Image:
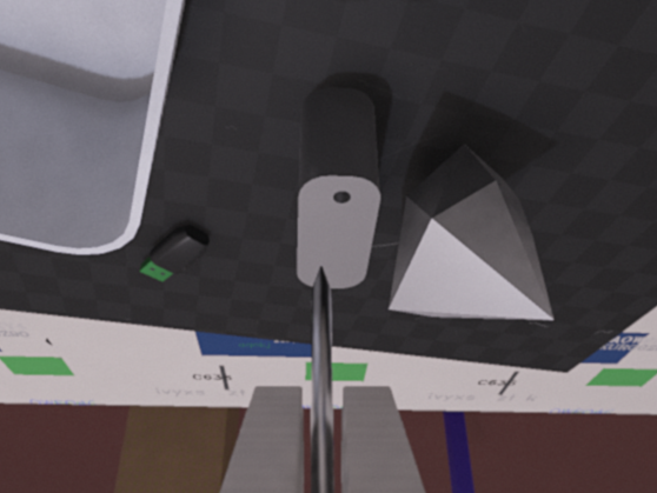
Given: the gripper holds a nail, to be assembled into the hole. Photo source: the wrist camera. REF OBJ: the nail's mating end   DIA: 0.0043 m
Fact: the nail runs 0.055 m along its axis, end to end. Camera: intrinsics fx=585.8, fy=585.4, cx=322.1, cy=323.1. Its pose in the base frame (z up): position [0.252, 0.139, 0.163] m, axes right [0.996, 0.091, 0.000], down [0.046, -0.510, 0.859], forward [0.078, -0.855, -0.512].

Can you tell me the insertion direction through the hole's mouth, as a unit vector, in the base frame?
[0.00, 0.00, -1.00]

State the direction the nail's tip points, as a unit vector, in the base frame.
[0.00, -0.04, -1.00]

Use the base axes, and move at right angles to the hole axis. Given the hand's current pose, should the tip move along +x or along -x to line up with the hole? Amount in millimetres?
8.5 mm +x

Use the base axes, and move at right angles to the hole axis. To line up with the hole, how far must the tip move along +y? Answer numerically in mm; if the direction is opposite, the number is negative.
-24.6

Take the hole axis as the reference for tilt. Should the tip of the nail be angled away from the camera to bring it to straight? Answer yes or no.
no

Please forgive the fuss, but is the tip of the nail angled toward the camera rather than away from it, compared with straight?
No

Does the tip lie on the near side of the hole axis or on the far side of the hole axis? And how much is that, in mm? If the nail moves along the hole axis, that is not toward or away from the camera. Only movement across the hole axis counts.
25.4 mm to the near side

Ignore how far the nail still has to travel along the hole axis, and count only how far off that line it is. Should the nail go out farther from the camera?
Yes
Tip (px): x=321, y=266
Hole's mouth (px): x=342, y=197
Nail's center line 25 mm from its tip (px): x=321, y=362
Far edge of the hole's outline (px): x=341, y=203
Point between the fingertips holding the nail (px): x=322, y=431
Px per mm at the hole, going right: 3.3
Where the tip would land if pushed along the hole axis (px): x=321, y=131
